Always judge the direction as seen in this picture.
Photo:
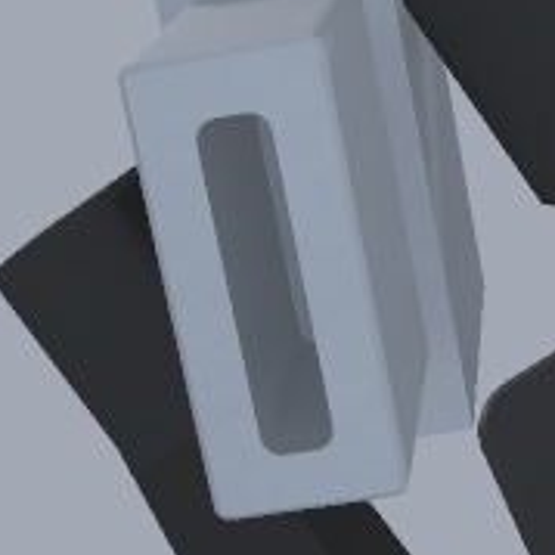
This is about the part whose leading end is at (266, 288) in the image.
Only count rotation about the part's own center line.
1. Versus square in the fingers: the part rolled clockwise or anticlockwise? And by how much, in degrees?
clockwise, 25°
